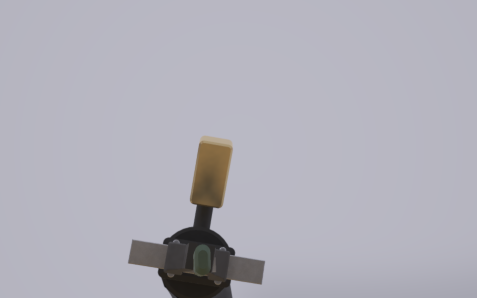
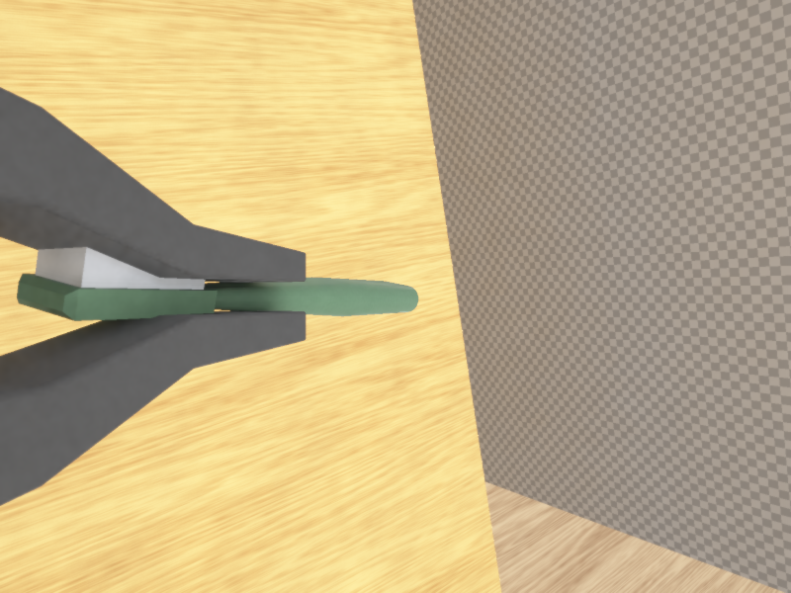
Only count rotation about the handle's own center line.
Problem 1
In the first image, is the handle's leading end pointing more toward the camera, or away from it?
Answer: toward
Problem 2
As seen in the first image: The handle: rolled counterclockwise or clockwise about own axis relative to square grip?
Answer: counterclockwise
